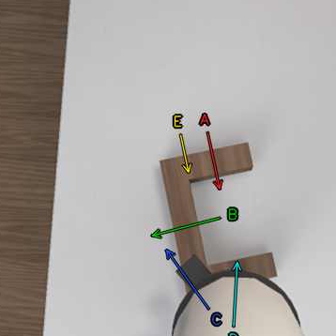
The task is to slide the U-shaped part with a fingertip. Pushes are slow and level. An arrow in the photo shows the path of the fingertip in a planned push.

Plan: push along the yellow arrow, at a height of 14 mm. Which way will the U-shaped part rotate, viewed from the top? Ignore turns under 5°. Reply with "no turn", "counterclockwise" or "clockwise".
no turn
